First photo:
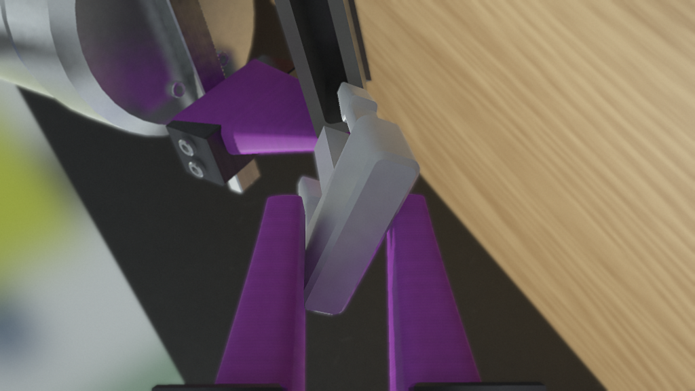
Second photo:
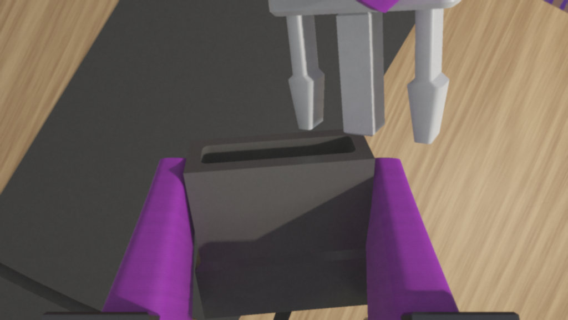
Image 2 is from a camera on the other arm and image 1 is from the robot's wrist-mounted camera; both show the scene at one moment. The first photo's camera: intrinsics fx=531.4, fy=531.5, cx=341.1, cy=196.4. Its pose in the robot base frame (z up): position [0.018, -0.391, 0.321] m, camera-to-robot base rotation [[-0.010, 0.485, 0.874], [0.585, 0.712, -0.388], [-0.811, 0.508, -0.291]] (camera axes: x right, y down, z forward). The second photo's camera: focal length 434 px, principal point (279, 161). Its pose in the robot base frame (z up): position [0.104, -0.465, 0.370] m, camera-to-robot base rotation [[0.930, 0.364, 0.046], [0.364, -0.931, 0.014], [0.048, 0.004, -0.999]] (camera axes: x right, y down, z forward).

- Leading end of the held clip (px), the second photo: (364, 130)
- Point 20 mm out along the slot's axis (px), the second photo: (272, 60)
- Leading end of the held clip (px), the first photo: (331, 140)
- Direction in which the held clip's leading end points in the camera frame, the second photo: [0.12, 0.90, 0.42]
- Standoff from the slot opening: 0.005 m

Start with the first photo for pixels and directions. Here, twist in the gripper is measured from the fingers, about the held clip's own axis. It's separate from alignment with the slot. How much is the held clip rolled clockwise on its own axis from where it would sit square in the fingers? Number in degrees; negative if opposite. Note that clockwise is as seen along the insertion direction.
23
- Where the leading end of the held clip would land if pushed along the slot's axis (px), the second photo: (363, 149)
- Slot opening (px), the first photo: (324, 58)
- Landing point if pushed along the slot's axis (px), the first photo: (330, 129)
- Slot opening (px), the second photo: (277, 149)

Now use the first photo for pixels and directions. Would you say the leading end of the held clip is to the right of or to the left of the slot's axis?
Right

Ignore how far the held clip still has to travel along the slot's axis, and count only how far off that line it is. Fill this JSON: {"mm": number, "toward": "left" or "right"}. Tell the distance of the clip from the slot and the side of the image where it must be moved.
{"mm": 1, "toward": "left"}

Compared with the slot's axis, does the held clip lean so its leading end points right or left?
Left

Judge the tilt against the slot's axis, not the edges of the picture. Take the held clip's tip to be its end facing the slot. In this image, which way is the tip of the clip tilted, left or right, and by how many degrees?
Left, 6 degrees
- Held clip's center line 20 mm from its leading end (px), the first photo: (341, 184)
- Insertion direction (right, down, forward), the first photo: [-0.03, -0.63, 0.78]

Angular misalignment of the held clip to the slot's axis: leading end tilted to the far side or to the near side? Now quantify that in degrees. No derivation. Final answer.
5 deg to the far side

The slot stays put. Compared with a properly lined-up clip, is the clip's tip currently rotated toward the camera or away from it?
The tip is rotated 5° away from the camera.
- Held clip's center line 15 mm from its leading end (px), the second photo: (361, 58)
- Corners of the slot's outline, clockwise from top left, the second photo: (202, 146), (349, 134), (357, 152), (199, 164)

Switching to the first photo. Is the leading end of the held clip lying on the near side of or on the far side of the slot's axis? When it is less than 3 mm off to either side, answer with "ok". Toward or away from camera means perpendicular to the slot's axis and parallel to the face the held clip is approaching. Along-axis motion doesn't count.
Far side

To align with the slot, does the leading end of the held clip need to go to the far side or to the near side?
Near side

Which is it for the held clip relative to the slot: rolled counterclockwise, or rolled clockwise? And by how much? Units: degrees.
37 deg clockwise
